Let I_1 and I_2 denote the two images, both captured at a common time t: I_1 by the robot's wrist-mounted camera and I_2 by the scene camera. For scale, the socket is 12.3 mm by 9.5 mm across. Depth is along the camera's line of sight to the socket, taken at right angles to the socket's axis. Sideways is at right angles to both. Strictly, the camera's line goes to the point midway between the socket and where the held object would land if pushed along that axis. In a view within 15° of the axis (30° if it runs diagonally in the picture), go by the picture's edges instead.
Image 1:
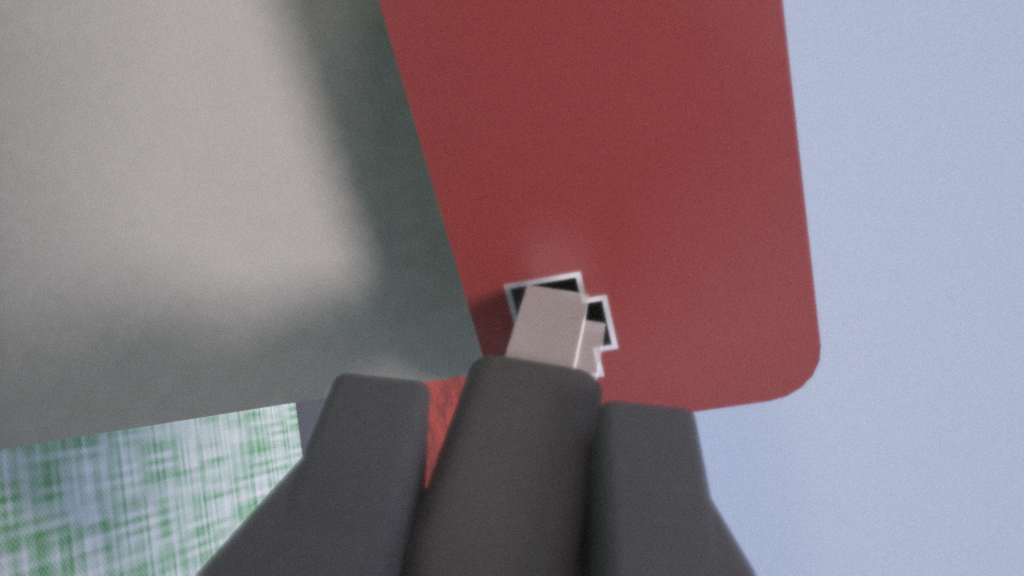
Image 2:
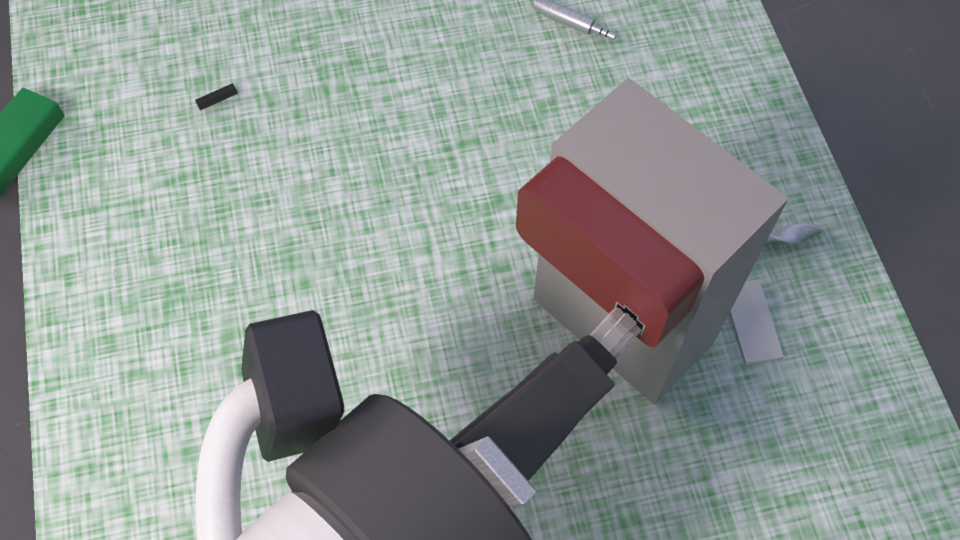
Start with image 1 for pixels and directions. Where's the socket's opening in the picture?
(554, 331)

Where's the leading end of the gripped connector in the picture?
(553, 333)

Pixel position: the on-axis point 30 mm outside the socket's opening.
(538, 513)

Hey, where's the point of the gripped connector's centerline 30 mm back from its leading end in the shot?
(503, 530)

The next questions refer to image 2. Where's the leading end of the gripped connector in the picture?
(627, 319)

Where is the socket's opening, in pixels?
(629, 318)

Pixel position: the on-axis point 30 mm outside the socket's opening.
(572, 374)

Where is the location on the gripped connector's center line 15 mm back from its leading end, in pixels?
(600, 349)

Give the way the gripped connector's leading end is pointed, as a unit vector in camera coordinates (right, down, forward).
[0.67, -0.70, 0.25]

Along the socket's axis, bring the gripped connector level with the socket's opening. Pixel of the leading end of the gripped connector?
(628, 318)

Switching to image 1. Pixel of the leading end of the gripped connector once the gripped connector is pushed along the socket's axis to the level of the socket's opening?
(553, 329)

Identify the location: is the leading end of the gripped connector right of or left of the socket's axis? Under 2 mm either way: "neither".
neither

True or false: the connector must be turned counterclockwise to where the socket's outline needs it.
True

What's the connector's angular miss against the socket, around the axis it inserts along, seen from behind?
18 degrees clockwise

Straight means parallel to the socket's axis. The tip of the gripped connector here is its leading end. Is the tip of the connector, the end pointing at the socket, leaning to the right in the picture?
Yes

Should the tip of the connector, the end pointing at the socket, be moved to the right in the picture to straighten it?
No

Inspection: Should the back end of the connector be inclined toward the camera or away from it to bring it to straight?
The back end should be inclined 4° toward the camera.
